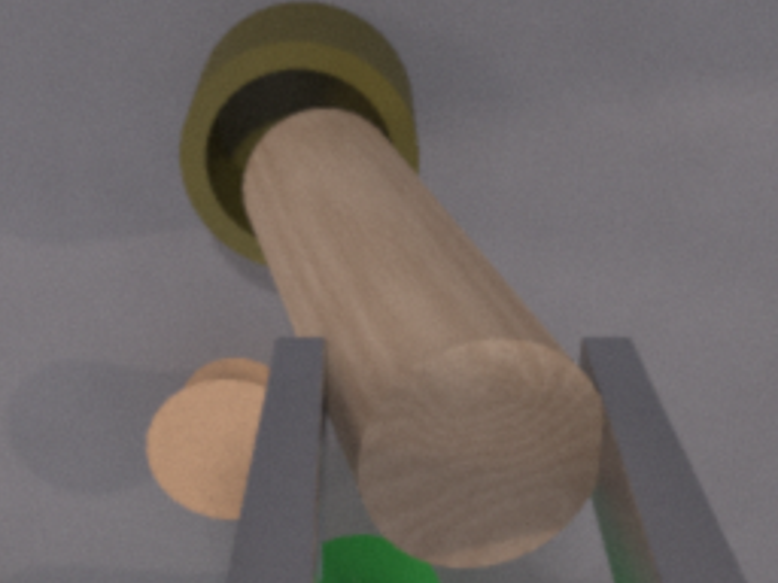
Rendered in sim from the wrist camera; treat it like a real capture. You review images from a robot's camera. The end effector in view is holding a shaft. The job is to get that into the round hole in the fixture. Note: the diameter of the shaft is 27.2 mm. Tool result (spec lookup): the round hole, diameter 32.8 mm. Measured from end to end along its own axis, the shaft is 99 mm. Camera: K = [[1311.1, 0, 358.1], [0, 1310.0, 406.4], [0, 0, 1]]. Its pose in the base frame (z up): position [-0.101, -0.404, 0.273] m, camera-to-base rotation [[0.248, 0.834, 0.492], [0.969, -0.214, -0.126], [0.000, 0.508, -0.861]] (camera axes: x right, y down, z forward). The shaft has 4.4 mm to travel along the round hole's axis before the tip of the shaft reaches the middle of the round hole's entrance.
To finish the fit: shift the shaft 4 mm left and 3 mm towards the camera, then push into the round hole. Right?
No. Swing the shaft's rear end 11° left and 5° away from the camera, pivoting on its leading end. Then make that move, and push it straight in.
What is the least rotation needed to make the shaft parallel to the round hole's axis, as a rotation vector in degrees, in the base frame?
[12, 1, 0]
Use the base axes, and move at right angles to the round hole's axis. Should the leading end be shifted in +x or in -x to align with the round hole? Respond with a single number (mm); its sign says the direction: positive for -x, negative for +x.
4
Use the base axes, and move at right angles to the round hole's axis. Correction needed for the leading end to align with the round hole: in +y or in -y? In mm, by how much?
3 mm -y
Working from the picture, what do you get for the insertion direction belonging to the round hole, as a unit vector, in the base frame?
[0.00, 0.00, -1.00]
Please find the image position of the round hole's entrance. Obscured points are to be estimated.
[299, 162]
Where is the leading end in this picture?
[322, 187]
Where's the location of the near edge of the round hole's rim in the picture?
[307, 69]
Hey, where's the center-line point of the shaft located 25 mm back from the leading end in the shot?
[350, 234]
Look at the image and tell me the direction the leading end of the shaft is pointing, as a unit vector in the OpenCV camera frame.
[-0.20, -0.43, 0.88]
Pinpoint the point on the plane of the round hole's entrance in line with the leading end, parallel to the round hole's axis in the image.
[323, 178]
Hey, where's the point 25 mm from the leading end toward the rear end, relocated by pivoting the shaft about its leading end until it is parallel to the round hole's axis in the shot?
[318, 246]
